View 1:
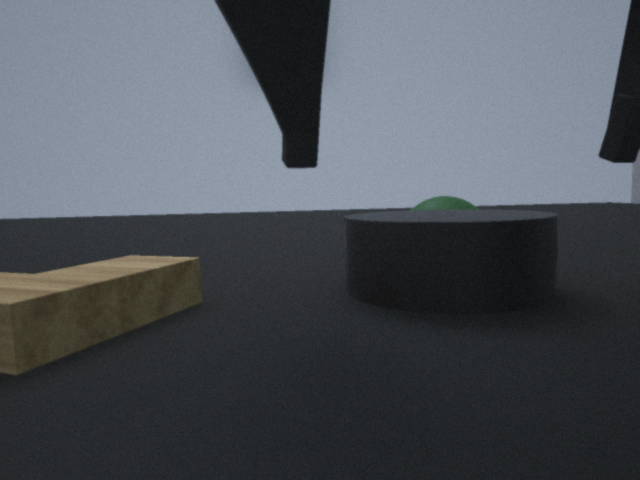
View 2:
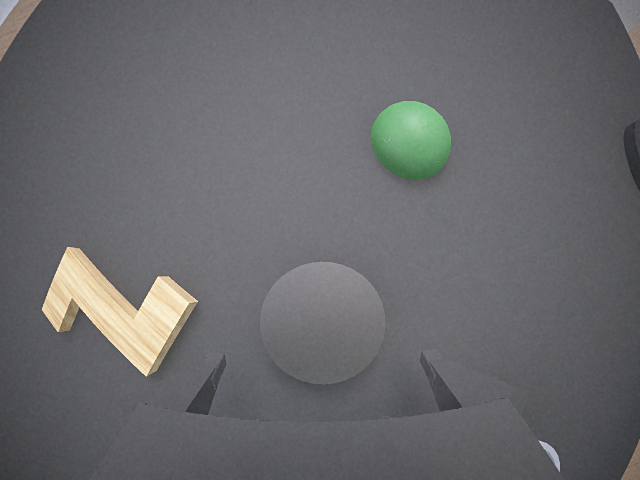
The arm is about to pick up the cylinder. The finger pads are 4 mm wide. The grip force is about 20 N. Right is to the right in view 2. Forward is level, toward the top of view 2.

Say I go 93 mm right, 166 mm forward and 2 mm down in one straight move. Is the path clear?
Yes.
